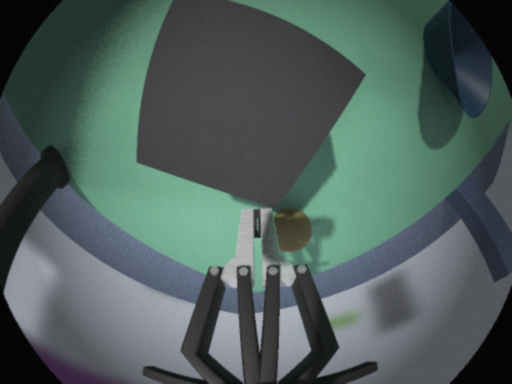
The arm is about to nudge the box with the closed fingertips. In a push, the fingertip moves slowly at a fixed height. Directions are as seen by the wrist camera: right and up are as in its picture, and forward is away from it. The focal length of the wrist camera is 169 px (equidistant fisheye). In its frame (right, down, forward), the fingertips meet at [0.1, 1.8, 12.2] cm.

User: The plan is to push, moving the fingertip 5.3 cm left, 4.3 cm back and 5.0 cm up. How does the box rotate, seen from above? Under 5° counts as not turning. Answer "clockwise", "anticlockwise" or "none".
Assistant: clockwise
